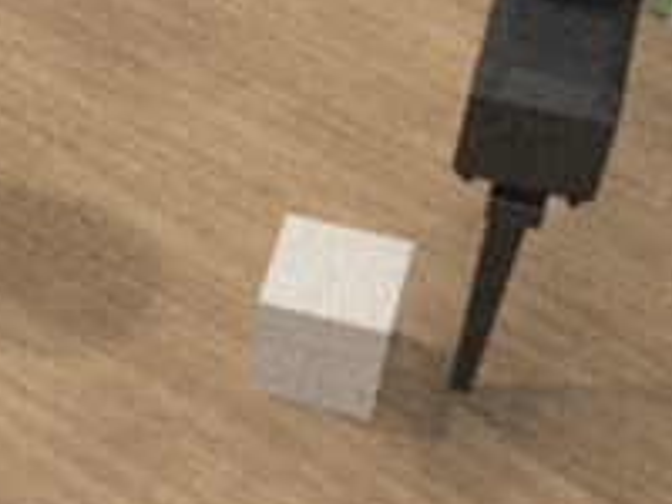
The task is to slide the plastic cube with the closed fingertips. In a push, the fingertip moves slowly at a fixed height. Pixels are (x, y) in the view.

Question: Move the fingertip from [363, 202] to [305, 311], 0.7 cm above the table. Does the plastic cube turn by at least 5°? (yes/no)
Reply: yes
